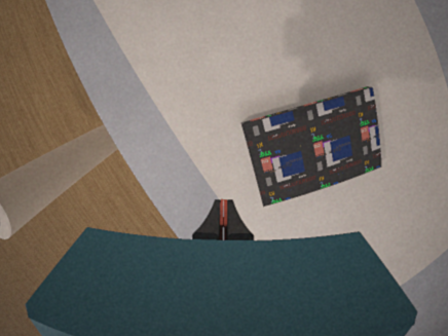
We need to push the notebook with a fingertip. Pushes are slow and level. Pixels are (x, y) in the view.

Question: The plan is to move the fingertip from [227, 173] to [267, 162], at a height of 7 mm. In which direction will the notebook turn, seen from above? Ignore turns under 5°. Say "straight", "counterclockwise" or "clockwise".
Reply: straight
